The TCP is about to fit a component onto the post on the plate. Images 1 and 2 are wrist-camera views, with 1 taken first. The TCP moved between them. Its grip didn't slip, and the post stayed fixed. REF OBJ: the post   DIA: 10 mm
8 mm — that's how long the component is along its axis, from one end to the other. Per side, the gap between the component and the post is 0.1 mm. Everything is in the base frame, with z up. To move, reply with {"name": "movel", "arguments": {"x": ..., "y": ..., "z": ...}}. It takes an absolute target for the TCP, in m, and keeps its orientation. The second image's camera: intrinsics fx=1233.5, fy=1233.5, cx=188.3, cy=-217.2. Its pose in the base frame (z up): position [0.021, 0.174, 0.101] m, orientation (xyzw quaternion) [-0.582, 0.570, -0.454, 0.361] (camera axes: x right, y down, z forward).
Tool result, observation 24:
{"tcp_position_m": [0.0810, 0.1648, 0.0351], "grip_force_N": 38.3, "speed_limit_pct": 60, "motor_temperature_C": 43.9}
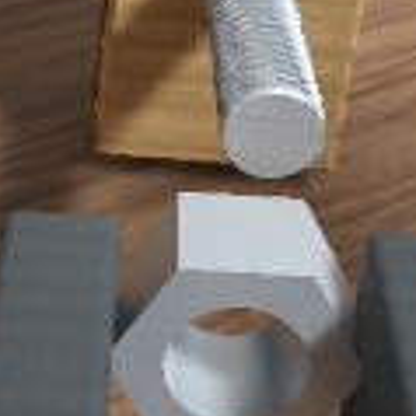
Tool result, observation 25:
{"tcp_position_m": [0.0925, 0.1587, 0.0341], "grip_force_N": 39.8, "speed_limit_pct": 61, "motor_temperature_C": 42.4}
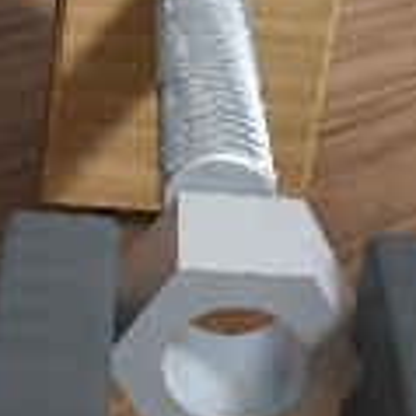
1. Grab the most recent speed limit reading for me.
61%
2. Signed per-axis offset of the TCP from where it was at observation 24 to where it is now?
[0.0115, -0.0061, -0.0010]
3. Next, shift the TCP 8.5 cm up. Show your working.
Now at [0.0925, 0.1587, 0.0341]
Move by [0.0000, 0.0000, 0.0850]
x: 0.0925 + 0.0000 = 0.0925
y: 0.1587 + 0.0000 = 0.1587
z: 0.0341 + 0.0850 = 0.1191
So: {"name": "movel", "arguments": {"x": 0.0925, "y": 0.1587, "z": 0.1191}}
